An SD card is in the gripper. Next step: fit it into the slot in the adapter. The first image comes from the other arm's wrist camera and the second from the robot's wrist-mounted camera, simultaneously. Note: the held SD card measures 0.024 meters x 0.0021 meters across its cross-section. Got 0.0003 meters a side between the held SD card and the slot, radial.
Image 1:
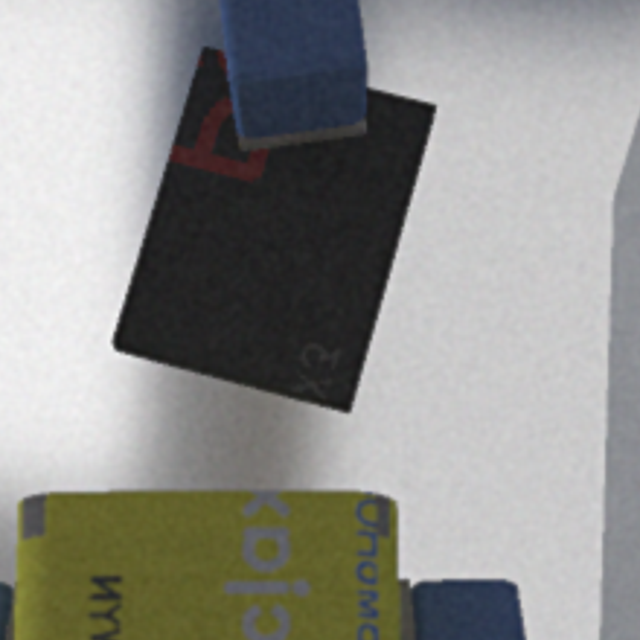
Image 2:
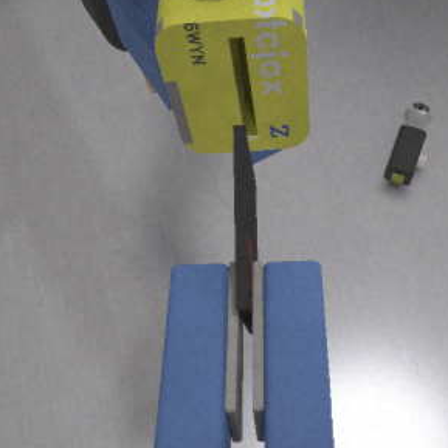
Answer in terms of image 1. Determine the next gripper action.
Tilt the SD card's rear end 16° to the left, pivoting on its leading end. Move the SD card 2.0 mm to the left. Then push it straight in.

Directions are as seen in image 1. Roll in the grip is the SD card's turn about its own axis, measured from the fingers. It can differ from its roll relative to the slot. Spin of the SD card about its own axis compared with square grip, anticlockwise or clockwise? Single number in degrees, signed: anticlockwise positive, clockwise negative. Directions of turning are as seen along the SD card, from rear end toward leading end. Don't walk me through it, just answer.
+1
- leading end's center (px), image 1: (230,379)
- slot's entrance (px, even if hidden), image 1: (209,530)
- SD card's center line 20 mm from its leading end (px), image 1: (287,190)
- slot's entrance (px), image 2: (244,91)
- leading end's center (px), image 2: (245,156)
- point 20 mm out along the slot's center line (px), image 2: (244,170)
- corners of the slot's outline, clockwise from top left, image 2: (228,38), (243,37), (257,135), (244,136)
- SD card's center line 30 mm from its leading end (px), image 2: (248,312)
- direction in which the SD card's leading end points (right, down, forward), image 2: [-0.04, -0.98, 0.21]
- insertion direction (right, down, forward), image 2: [-0.04, -0.88, 0.47]
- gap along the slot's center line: 14.9 mm
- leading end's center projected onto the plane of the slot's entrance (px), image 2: (245,99)
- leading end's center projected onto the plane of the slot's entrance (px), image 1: (230,530)

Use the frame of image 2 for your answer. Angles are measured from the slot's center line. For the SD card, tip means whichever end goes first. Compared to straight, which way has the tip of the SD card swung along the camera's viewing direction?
Toward the camera

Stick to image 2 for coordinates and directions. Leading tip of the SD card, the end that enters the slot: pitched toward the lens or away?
Toward the lens
